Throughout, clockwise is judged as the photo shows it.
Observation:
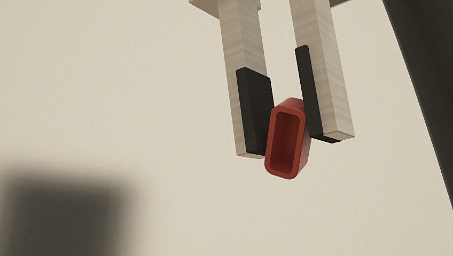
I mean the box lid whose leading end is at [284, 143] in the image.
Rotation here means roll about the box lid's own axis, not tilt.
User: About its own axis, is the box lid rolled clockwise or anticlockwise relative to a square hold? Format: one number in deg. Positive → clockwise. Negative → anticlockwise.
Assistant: 29
